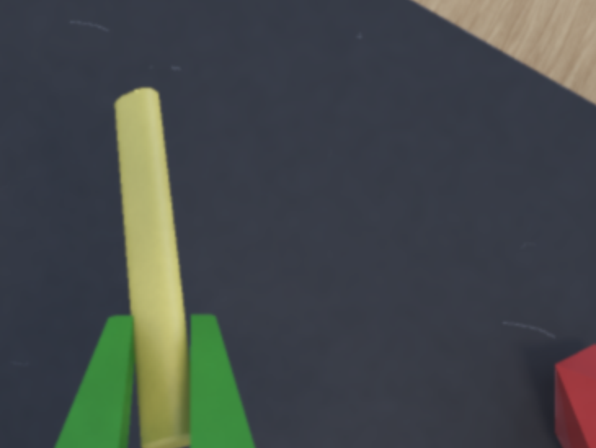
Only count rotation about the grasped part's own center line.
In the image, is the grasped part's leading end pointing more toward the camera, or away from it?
away
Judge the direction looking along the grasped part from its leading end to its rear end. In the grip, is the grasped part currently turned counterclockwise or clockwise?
clockwise
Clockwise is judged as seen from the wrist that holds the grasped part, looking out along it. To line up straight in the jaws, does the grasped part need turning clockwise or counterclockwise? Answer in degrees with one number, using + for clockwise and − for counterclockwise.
29
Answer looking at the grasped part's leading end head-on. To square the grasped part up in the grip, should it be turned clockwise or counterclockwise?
counterclockwise
